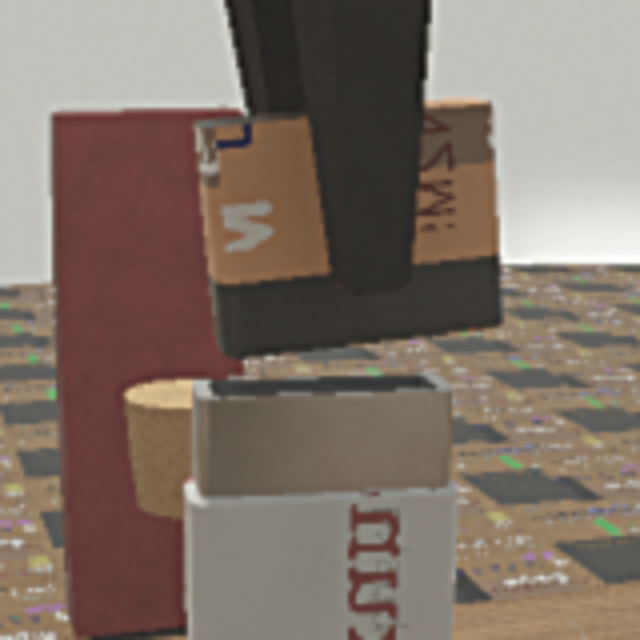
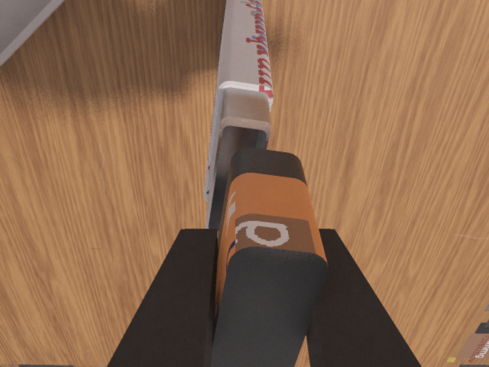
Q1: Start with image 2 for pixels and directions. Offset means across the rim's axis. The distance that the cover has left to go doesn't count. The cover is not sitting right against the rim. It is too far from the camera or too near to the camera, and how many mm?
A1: Too far from the camera, by 6 mm.
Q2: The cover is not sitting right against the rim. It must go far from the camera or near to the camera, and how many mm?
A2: Near to the camera, by 6 mm.
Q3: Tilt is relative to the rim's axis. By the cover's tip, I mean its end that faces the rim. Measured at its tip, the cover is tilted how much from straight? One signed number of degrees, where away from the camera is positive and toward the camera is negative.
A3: +5°
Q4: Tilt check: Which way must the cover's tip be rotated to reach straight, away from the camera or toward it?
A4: The tip must be rotated 5° toward the camera.
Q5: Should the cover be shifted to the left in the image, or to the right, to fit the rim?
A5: It should be shifted to the left.
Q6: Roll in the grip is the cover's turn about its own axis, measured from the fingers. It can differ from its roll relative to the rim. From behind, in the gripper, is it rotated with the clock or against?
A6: with
